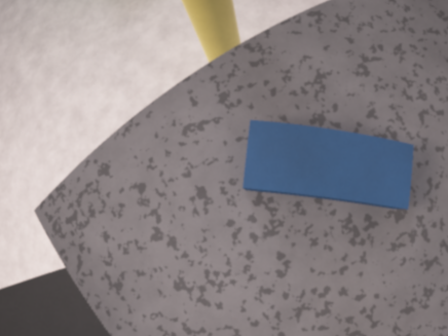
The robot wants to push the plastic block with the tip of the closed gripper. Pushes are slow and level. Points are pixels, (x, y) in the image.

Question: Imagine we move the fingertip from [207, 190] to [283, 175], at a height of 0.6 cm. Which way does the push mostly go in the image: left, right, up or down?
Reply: right

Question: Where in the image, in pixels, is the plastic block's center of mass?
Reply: [329, 165]

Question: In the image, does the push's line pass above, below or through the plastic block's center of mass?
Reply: Through it

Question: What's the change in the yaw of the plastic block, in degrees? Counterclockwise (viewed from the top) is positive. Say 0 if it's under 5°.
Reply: 0
